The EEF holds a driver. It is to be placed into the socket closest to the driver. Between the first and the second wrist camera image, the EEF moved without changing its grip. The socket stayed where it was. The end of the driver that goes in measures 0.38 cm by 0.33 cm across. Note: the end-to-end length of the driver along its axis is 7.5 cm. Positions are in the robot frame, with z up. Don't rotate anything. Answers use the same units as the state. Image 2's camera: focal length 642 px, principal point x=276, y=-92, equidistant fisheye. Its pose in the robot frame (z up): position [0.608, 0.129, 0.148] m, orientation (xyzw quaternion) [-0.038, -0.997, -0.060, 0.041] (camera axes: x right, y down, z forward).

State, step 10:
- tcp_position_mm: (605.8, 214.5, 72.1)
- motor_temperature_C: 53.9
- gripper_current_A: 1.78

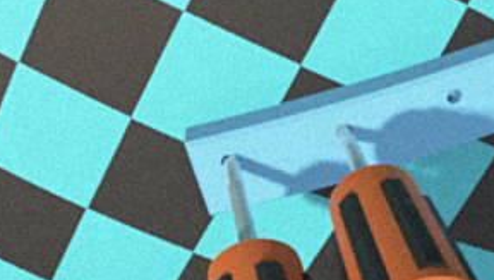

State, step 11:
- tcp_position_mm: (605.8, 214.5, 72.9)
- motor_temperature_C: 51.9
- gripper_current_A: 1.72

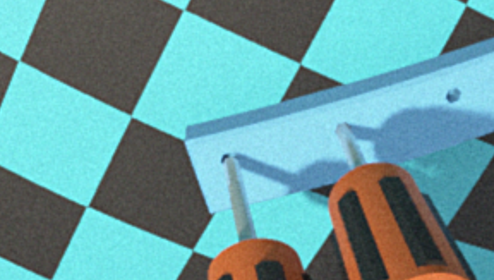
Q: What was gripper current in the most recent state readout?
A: 1.72 A
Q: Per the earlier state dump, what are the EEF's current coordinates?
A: (605.8, 214.5, 72.9)
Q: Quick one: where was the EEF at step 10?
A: (605.8, 214.5, 72.1)
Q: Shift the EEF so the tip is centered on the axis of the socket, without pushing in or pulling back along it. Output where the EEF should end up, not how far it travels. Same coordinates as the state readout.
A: (606.2, 215.2, 72.9)
